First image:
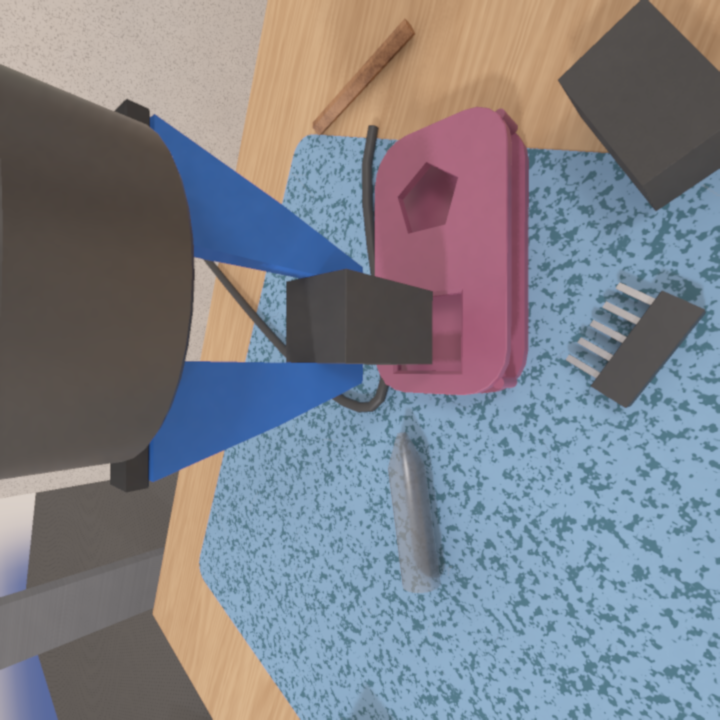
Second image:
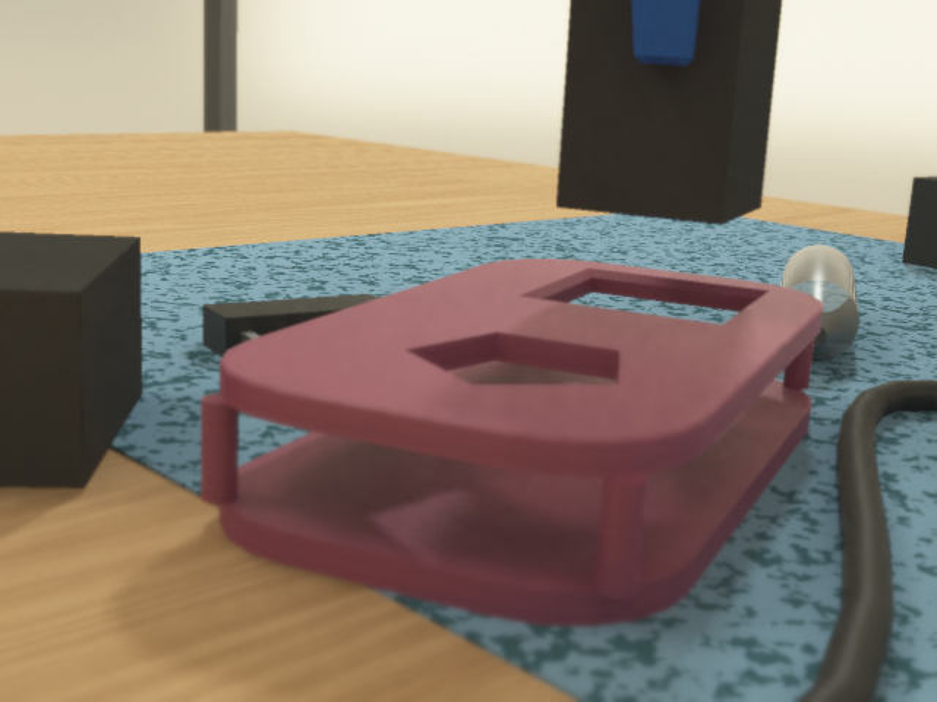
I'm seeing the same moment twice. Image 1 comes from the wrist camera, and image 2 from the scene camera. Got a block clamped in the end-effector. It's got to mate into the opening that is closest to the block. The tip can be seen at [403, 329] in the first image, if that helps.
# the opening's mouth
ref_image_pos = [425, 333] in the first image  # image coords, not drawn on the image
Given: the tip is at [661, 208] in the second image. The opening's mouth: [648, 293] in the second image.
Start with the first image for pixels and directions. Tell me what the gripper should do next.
It's lined up and straight, so guide it straight in.
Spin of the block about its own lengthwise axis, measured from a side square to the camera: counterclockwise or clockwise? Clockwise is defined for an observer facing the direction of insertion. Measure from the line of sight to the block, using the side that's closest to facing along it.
Counterclockwise
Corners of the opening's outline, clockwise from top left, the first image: [395, 300], [459, 291], [459, 370], [395, 370]
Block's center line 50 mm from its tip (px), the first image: [317, 319]
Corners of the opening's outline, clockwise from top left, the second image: [529, 295], [593, 269], [759, 290], [715, 321]
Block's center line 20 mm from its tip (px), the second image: [671, 97]
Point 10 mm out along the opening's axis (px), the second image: [653, 240]
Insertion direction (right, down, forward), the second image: [-0.05, 0.97, 0.24]
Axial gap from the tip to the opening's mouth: 16.2 mm
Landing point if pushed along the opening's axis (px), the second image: [654, 294]
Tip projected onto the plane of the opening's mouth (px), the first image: [423, 332]
